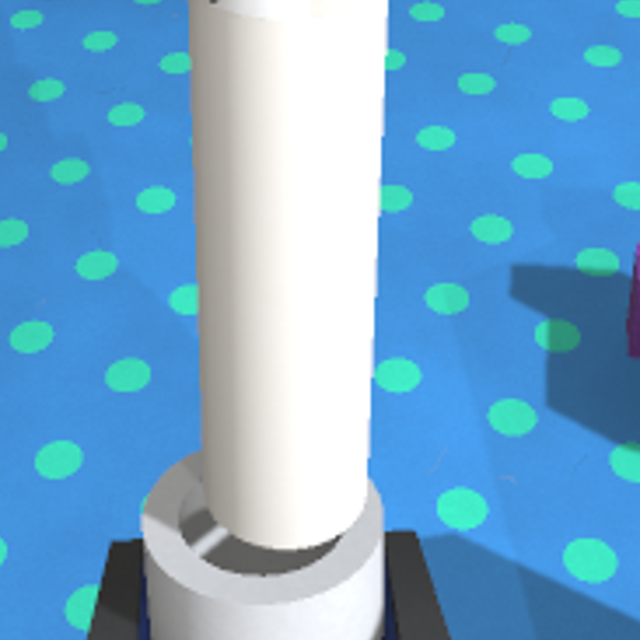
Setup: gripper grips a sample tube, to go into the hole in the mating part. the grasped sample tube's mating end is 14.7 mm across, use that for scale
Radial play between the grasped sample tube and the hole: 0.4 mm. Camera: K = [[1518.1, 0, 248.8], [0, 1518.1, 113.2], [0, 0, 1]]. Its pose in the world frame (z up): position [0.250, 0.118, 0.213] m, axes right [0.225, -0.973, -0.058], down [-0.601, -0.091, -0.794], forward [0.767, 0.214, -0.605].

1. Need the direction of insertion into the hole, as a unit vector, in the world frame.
[-0.17, -0.01, -0.98]
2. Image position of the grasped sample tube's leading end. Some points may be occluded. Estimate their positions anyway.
(284, 495)
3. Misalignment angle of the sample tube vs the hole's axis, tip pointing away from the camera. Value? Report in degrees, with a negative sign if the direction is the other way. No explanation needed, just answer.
3
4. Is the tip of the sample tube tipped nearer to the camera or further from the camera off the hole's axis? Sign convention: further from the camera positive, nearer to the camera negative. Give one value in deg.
3
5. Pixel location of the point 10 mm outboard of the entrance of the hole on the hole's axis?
(259, 427)
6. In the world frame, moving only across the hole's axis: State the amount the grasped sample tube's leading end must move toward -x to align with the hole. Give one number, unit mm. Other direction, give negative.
0.0
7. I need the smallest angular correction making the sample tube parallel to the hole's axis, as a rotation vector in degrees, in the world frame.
[-2, 3, 0]
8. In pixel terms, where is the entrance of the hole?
(262, 514)
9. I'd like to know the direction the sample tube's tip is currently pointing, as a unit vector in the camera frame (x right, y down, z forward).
[0.01, 0.86, 0.51]
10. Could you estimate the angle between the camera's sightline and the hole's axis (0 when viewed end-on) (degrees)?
48°
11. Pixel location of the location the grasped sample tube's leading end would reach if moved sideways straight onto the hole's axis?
(261, 491)
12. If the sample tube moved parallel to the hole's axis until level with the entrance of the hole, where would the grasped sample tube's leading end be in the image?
(285, 518)
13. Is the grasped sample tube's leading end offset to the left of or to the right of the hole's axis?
Right
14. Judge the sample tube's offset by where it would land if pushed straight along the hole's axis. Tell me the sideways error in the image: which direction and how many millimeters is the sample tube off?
Right, 2.1 mm
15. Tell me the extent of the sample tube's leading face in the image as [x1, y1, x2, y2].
[212, 444, 357, 550]
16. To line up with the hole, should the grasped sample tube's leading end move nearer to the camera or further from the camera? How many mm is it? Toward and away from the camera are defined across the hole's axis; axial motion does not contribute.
Further, 0.6 mm
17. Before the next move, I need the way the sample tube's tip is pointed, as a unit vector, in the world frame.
[-0.12, 0.02, -0.99]
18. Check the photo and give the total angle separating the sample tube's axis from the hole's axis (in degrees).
4°
